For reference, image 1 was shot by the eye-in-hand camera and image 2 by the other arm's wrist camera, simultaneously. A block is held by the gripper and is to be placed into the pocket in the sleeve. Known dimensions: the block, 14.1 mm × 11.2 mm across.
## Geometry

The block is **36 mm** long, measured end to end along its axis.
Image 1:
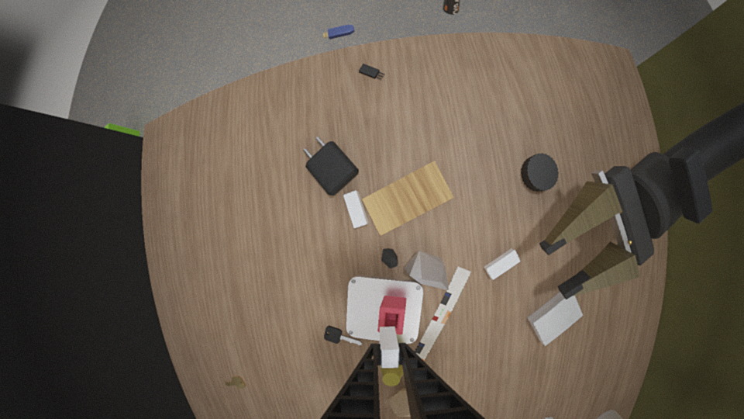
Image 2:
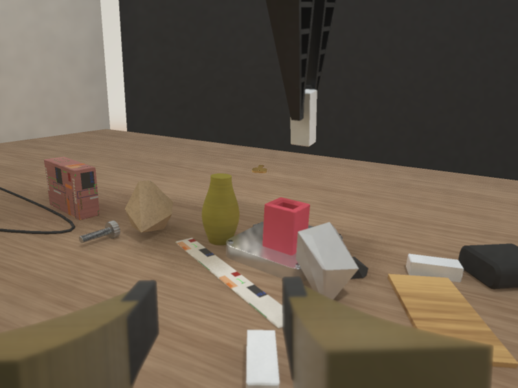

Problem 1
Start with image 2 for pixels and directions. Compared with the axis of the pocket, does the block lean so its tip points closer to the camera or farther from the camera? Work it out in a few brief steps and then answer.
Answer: If it were straight, the block would be seen about 81° from end-on
It's seen about 72° from end-on
Its tail end leans 81 - 72 = 9° closer to the camera, so its tip points farther from the camera
Answer: farther
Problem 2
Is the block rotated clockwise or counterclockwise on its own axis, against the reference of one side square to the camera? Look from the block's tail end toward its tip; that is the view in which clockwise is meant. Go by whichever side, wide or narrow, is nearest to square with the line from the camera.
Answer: clockwise
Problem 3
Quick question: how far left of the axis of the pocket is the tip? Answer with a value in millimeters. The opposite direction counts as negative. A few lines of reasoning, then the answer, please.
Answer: Tip at (303, 143), pocket at (287, 204)
Gap along the axis ≈ 47.2 mm
Pushed straight in, it lands at (298, 207)
Its miss has a component of 10.9 px right
Scale that way ≈ 1.35 px/mm
Offset = 10.9 / 1.35 = 8.1 mm
Answer: -8.1
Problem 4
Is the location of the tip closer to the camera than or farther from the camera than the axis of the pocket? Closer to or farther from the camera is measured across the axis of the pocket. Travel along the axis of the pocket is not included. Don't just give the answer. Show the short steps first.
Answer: Image 2: tip at (303, 143), pocket at (287, 204)
Image 1: tip at (386, 334), pocket at (391, 321)
Let g be the gap along the axis, d the offset away from image 2's camera, and s the offset to the right in image 2
s ≈ 8.1 mm
In image 2 it looks 43.2 mm out along the axis: 0.95 g + 0.32 d = 43.2
In image 1 it looks -0.8 mm across the axis (right is positive): -0.82 d - 0.58 s = -0.8
Solving: g = 47.1 mm, d = -4.8 mm
Answer: closer
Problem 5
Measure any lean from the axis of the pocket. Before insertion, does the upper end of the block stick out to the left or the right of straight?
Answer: left
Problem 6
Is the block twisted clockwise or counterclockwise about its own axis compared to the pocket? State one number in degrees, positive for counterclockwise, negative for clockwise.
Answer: 4
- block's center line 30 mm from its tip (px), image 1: (389, 354)
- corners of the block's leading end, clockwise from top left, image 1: (380, 327), (393, 327), (393, 341), (380, 341)
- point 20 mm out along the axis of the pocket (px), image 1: (389, 330)
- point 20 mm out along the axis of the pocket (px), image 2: (289, 178)
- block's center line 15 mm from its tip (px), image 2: (303, 122)
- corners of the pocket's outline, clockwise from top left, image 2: (274, 203), (283, 200), (300, 204), (292, 208)
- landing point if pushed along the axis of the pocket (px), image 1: (392, 312)
